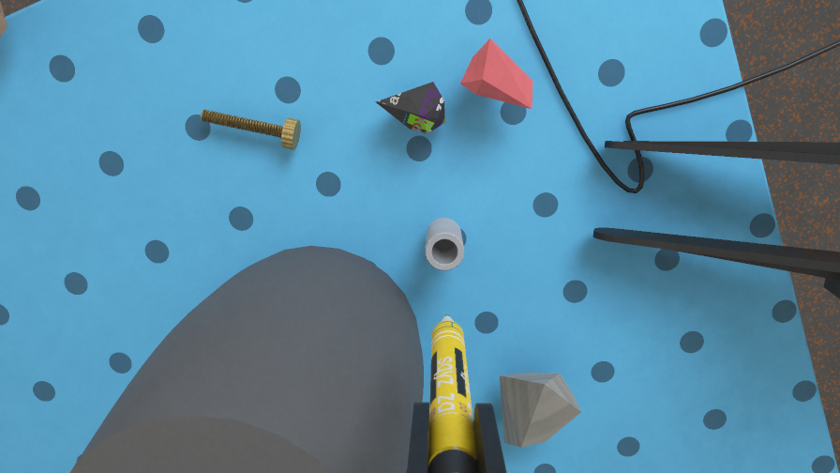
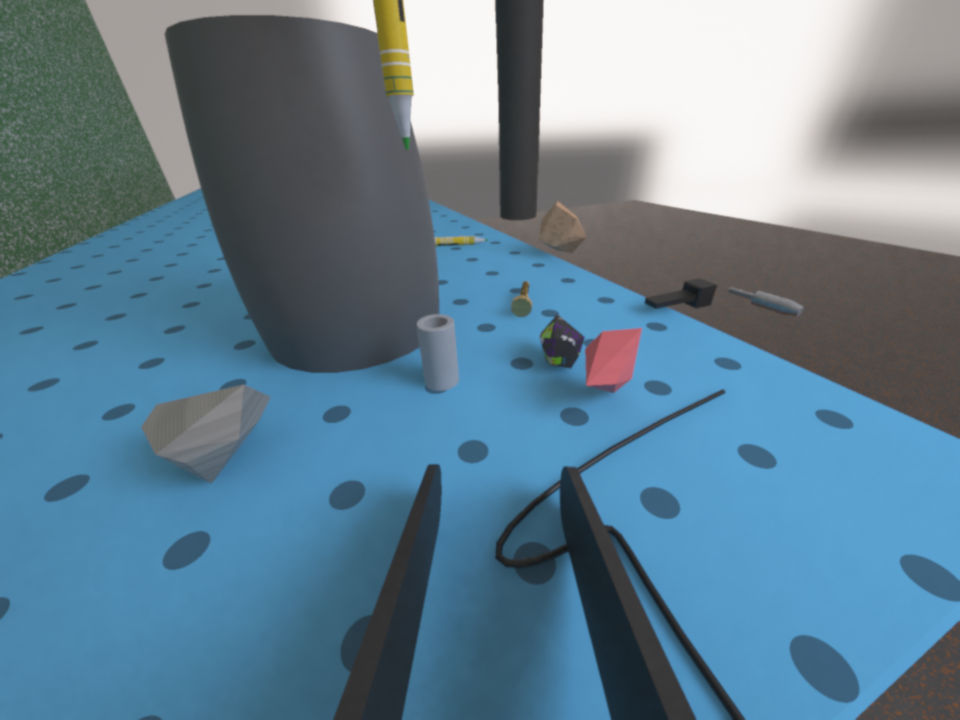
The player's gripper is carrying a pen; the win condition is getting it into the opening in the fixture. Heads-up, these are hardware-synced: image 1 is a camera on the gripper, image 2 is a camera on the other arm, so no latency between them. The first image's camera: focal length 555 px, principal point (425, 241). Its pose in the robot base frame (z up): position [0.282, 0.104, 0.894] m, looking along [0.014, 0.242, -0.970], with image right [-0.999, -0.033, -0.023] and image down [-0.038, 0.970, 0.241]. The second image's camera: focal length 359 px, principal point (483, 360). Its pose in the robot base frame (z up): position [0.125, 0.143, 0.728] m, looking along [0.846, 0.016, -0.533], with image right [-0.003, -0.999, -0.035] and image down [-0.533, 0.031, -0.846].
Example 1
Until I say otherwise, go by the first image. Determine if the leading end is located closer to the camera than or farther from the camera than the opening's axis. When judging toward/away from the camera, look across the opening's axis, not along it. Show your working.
The first image: leading end at (446, 315), opening at (444, 252)
The second image: leading end at (407, 150), opening at (435, 321)
Let g be the gap along the axis, d the offset away from the first image's camera, and s the offset to the right in the first image
s ≈ -0.2 mm
In the first image it looks 20.7 mm out along the axis: 0.26 g + 0.97 d = 20.7
In the second image it looks 63.0 mm out along the axis: 0.9 g + 0.03 d - 0.43 s = 63.0
Solving: g = 69.8 mm, d = 2.6 mm
Answer: Farther
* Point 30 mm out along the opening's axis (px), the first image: (445, 271)
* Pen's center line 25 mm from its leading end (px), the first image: (448, 348)
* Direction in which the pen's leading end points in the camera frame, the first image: [0.02, -0.24, 0.97]
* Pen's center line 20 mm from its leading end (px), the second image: (398, 81)
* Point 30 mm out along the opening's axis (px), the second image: (427, 258)
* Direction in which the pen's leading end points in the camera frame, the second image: [0.03, 0.85, 0.53]
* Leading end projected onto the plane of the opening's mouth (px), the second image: (429, 322)
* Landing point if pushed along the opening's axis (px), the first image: (444, 257)

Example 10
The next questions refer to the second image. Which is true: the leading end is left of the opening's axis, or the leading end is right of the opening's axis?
Left
